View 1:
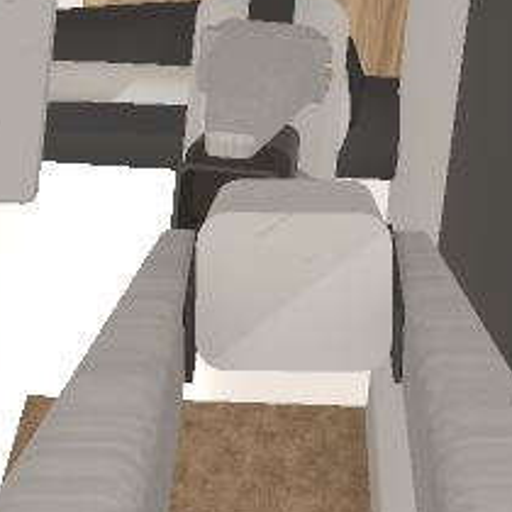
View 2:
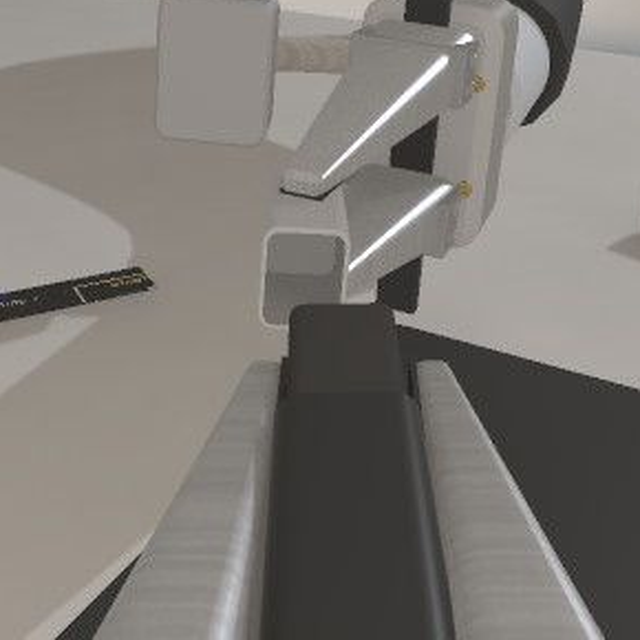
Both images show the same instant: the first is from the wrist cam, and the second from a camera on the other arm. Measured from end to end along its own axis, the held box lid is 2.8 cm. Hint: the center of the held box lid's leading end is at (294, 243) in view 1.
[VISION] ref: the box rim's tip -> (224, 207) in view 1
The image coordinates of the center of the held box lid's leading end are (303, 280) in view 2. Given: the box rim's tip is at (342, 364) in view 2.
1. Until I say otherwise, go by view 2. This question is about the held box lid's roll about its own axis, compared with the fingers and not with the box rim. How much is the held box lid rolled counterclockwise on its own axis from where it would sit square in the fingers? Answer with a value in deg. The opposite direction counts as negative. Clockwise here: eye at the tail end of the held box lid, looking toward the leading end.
0.0
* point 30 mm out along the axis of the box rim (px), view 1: (204, 243)
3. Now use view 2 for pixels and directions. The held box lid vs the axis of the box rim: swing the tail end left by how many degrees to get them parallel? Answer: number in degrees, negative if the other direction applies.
-1.7
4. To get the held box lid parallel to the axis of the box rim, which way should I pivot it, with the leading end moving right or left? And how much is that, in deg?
left, 1.7°
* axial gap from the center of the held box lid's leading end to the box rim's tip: 52.0 mm
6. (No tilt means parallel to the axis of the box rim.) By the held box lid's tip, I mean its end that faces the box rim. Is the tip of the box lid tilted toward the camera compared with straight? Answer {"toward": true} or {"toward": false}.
{"toward": true}
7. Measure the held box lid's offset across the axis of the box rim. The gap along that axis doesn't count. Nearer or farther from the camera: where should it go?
nearer
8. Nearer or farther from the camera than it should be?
farther
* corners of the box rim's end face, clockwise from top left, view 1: (176, 162), (280, 172), (273, 253), (168, 242)
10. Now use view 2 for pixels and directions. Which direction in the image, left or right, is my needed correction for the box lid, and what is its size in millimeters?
Right, 6.3 mm
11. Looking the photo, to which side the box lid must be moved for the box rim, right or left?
Right
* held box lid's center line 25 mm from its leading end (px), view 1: (294, 285)
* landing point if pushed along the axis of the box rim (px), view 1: (305, 181)
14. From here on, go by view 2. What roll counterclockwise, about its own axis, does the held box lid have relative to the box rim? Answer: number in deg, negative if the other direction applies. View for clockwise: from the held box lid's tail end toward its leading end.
+4.9
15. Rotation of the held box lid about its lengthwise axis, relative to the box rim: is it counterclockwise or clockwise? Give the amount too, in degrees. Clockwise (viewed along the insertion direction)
counterclockwise, 4.9°
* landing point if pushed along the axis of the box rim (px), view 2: (300, 450)
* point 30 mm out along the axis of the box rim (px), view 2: (337, 265)
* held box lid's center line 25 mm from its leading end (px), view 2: (301, 230)
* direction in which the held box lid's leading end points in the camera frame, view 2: [0.06, 0.26, -0.96]
